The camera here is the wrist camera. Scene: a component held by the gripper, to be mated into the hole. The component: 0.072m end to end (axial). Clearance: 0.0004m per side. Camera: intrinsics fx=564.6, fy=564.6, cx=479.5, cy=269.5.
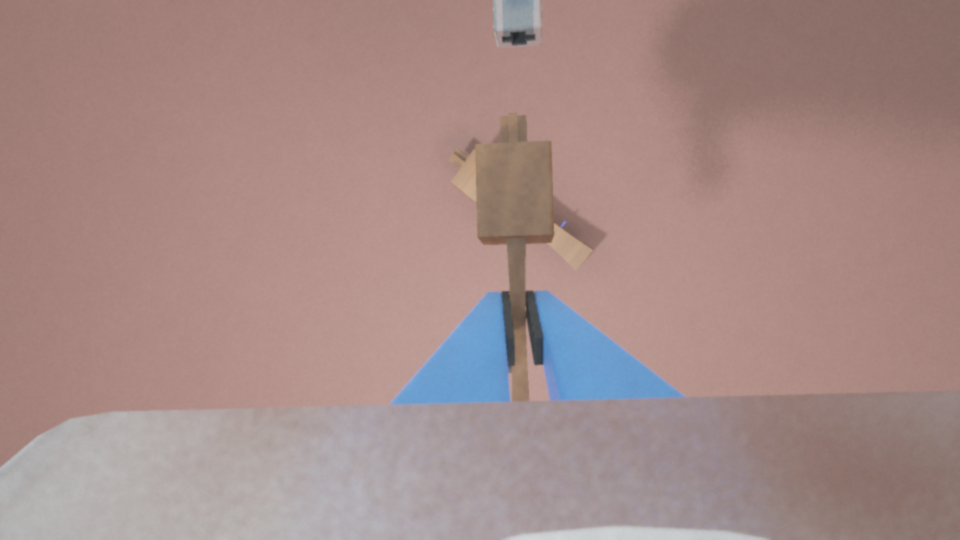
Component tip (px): (513, 117)
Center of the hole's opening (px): (518, 38)
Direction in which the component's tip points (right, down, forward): [-0.02, -1.00, 0.06]
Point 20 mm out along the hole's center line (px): (521, 123)
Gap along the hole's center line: 19 mm
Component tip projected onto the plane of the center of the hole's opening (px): (510, 37)

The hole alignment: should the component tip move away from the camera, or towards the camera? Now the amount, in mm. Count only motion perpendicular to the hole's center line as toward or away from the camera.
1 mm away

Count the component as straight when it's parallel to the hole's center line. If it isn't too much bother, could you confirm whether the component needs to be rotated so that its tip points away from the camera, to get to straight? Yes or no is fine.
No

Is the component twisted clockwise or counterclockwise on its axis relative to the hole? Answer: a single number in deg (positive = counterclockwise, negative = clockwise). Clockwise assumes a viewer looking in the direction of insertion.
-1.7
